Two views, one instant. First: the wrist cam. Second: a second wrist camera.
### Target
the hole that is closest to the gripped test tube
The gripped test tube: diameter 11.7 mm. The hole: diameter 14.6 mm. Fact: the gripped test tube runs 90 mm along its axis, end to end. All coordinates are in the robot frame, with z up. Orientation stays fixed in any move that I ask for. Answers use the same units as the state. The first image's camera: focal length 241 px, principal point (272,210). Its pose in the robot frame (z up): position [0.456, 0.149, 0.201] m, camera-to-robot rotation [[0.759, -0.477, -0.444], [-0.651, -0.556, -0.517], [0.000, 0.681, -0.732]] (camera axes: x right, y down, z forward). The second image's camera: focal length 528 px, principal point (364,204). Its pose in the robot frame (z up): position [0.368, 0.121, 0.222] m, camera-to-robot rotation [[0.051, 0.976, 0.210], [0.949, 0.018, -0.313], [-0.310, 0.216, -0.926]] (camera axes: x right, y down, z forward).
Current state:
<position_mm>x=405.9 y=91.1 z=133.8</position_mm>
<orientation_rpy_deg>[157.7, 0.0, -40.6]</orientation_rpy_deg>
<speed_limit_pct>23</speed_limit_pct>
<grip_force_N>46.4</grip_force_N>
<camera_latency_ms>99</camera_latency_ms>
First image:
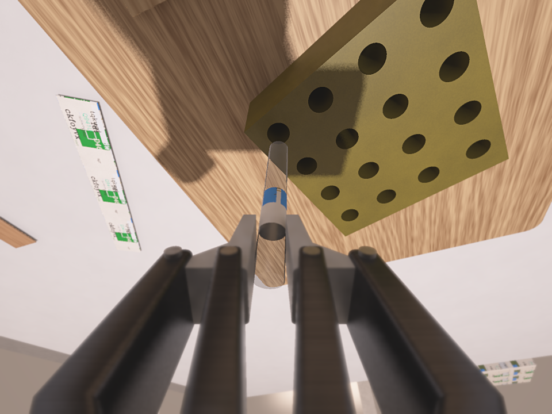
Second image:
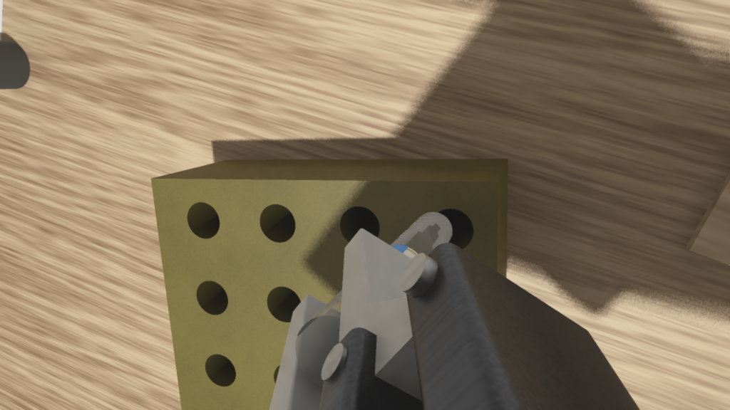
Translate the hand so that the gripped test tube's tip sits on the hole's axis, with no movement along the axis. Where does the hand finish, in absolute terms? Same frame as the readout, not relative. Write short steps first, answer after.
Now at x=405.9 y=91.1 z=133.8
Move by x=3.0 y=3.5 z=0.0
x: 405.9 + 3.0 = 408.9
y: 91.1 + 3.5 = 94.6
z: 133.8 + 0.0 = 133.8
So: x=408.9 y=94.6 z=133.8

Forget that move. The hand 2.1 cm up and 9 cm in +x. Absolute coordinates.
x=495.9 y=91.1 z=154.8
